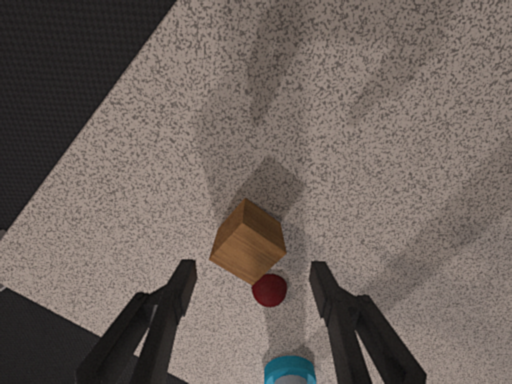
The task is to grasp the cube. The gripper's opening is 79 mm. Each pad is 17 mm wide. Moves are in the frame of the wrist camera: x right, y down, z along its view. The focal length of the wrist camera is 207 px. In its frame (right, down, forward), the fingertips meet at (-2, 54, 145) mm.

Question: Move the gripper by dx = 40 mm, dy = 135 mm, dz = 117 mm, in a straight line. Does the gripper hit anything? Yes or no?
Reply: No

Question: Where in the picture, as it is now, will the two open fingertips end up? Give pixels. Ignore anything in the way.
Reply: (255, 340) and (317, 341)
